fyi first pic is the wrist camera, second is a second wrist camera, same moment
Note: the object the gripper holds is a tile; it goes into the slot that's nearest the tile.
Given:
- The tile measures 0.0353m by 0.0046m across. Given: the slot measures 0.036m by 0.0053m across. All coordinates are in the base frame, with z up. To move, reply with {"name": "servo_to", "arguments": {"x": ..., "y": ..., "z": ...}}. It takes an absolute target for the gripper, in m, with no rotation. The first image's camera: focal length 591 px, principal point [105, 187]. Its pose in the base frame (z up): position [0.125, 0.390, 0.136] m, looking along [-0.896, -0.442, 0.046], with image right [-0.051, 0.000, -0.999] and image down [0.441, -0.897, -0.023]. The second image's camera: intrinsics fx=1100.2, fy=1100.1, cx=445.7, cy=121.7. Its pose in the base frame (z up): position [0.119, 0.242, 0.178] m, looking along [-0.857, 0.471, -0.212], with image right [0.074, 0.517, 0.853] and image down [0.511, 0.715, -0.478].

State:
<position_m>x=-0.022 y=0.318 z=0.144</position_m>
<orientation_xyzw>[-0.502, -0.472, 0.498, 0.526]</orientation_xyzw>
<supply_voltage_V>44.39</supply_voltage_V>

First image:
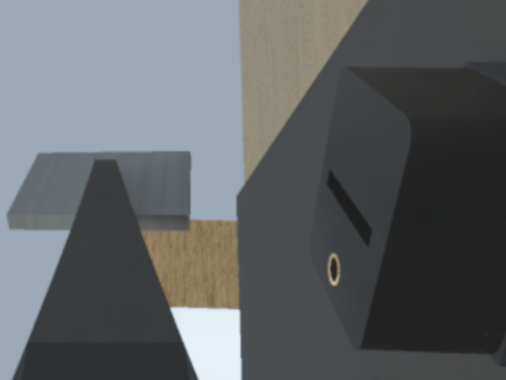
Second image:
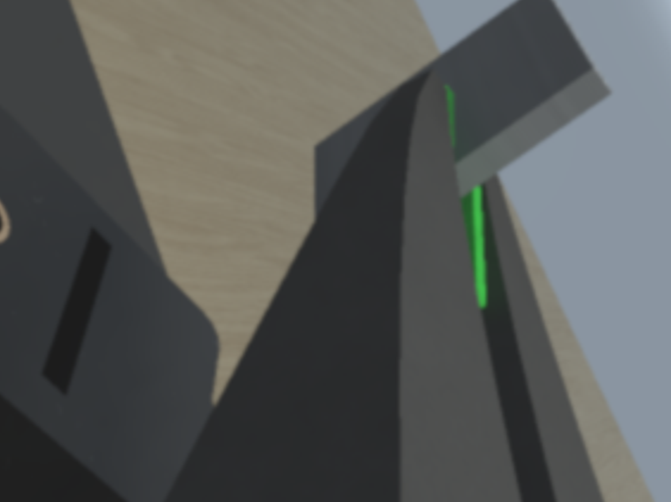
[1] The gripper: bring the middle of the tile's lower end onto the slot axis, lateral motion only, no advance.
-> {"name": "servo_to", "arguments": {"x": -0.024, "y": 0.313, "z": 0.144}}
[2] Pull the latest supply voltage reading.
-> 44.39 V
